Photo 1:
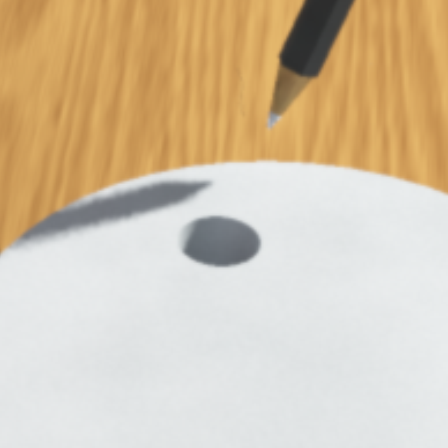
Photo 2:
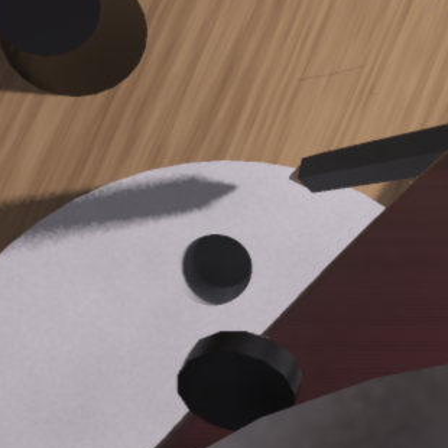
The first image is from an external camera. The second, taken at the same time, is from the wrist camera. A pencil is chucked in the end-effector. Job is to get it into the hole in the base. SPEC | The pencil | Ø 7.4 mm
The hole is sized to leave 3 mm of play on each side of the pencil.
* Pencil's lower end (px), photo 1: (268, 127)
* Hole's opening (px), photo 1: (218, 241)
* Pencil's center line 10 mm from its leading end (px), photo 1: (294, 73)
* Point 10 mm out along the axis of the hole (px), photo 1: (223, 189)
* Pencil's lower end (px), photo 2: (290, 177)
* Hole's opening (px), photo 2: (214, 269)
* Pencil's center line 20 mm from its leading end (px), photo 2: (338, 168)
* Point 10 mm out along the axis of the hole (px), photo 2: (210, 274)
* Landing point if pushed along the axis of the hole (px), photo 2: (289, 178)
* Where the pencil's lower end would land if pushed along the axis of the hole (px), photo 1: (264, 169)
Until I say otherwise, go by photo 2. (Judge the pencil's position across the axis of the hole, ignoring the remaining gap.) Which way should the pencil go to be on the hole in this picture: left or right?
left
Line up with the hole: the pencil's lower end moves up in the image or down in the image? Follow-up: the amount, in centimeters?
1.7 cm down
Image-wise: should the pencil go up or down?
Down
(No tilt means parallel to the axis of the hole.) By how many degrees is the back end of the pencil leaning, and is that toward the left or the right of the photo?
21.9°, toward the right.
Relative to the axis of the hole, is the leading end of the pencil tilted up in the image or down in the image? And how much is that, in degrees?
3.6° down
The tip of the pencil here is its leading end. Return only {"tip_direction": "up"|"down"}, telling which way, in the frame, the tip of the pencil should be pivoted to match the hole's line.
{"tip_direction": "up"}
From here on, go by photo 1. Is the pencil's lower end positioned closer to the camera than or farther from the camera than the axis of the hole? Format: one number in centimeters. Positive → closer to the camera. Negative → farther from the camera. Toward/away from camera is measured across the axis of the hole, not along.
-2.1
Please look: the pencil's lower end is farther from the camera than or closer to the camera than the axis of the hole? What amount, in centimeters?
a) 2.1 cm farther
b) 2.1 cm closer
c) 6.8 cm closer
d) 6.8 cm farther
a
